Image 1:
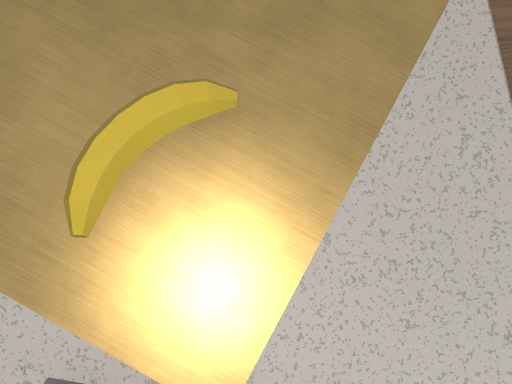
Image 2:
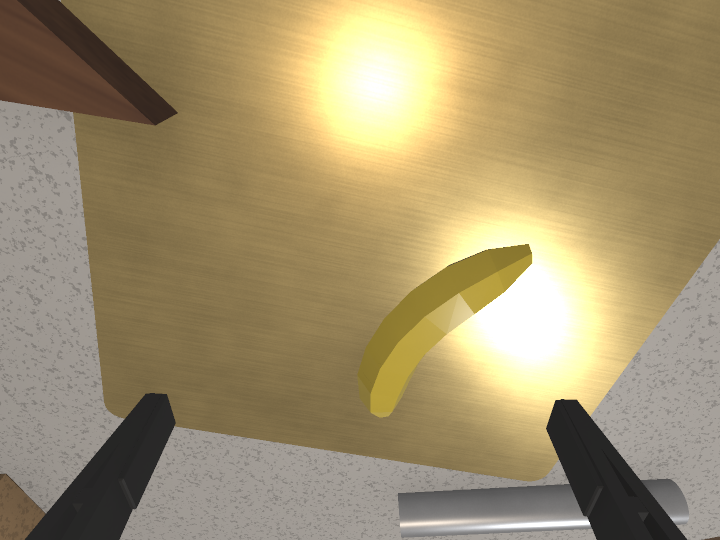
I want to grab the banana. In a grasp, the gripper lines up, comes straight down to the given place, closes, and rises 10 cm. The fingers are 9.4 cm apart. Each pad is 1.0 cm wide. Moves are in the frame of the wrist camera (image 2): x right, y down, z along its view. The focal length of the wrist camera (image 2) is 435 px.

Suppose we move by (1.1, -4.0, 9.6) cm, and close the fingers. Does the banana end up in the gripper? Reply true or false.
false

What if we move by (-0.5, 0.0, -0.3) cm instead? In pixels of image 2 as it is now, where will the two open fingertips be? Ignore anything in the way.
(143, 412) and (533, 418)

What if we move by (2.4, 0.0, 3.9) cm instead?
(293, 371) and (570, 375)

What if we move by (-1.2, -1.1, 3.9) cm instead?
(187, 339) and (465, 343)
